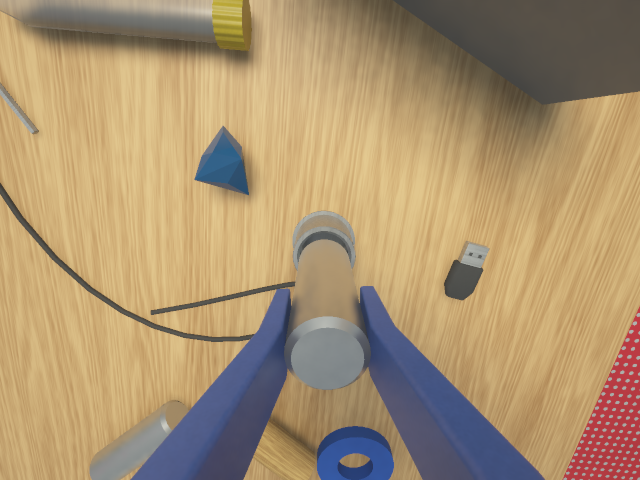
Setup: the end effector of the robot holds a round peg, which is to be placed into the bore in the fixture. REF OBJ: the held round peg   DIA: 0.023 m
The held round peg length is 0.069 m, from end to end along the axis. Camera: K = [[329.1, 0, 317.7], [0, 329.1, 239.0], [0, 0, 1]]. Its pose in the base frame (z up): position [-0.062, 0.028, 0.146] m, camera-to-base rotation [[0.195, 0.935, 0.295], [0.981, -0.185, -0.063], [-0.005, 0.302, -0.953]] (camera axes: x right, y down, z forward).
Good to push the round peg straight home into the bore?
Yes. It's lined up and straight, so guide it straight in.
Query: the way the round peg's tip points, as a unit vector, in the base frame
[0.00, 0.00, -1.00]
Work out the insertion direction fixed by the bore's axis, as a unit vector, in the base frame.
[0.00, 0.00, -1.00]
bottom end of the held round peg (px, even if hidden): x=324, y=262
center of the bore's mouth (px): x=324, y=257
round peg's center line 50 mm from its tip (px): x=326, y=320
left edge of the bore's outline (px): x=299, y=257
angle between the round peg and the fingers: 0°
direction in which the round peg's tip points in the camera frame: [0.00, -0.30, 0.95]
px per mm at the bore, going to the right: 2.1
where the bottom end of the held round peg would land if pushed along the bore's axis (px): x=324, y=257
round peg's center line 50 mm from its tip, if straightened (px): x=326, y=320
